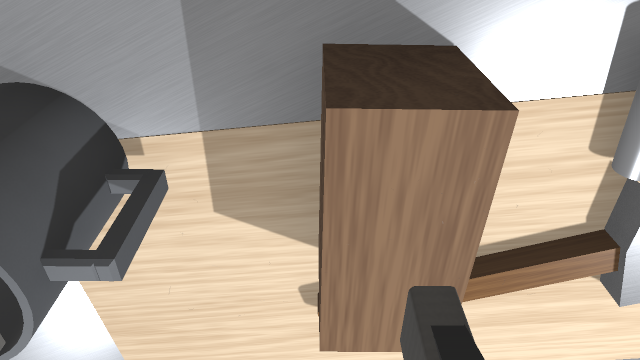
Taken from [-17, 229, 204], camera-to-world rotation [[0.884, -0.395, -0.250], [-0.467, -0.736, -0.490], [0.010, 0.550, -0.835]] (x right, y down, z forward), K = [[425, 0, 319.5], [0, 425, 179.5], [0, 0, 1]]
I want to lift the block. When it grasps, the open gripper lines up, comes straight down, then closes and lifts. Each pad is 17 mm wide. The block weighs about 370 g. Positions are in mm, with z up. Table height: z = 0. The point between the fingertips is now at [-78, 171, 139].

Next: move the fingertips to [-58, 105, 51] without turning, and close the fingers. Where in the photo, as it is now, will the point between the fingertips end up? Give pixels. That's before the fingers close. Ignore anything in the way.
[362, 230]

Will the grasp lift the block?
Yes

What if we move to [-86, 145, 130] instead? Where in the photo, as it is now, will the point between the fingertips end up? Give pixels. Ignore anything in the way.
[241, 349]

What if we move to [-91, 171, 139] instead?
[154, 332]
